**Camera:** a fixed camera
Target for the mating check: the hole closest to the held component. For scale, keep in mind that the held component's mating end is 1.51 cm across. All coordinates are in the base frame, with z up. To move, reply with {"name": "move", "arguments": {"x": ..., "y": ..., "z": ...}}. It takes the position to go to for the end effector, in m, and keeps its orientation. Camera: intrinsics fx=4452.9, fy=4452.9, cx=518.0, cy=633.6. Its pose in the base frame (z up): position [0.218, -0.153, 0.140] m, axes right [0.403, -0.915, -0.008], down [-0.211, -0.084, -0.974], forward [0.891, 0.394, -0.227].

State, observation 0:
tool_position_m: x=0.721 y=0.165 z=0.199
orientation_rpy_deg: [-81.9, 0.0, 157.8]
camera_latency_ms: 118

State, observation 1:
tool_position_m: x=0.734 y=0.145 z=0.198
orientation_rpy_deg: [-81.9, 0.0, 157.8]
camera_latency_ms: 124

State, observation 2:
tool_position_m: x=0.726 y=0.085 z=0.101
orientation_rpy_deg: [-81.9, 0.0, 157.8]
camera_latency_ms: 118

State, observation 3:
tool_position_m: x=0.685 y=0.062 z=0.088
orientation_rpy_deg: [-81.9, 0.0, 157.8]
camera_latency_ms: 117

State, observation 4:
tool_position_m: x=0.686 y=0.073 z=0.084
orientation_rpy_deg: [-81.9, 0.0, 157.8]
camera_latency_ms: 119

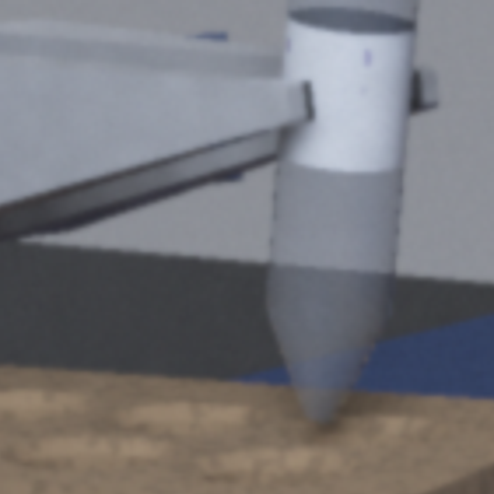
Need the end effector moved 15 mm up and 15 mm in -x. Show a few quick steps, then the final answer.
Now at x=0.686 y=0.073 z=0.084
Move by x=-0.015 y=0.000 z=0.015
x: 0.686 - 0.015 = 0.671
y: 0.073 + 0.000 = 0.073
z: 0.084 + 0.015 = 0.099
So: {"name": "move", "arguments": {"x": 0.671, "y": 0.073, "z": 0.099}}
